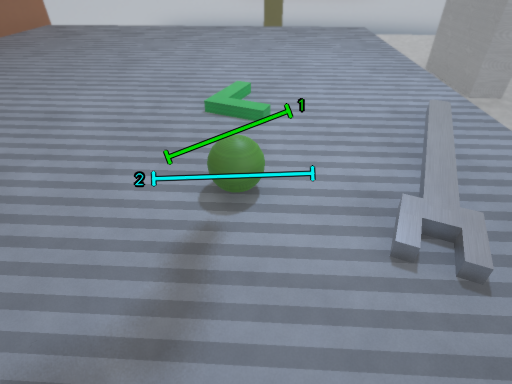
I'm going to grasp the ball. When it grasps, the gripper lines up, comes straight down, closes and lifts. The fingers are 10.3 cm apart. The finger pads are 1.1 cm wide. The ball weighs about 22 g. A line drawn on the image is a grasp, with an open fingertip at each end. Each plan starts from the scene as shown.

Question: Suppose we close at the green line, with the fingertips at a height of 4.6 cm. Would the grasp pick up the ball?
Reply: No

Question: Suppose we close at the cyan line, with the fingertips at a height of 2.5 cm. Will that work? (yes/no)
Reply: no
